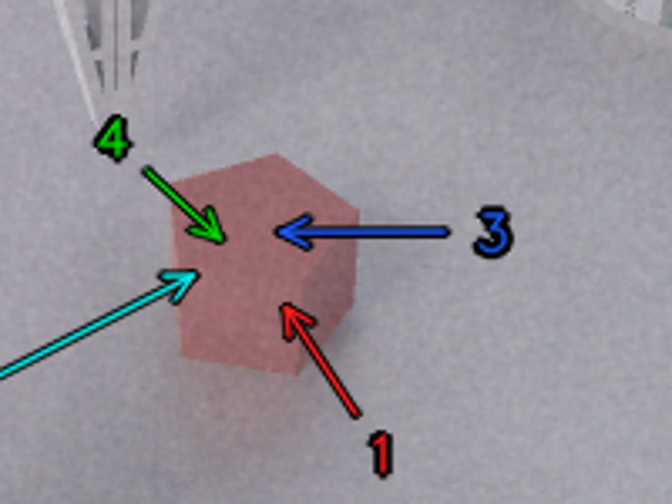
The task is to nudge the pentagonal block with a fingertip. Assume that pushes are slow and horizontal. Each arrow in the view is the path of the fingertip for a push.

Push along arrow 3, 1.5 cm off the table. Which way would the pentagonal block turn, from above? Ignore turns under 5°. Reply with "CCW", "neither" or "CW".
CCW
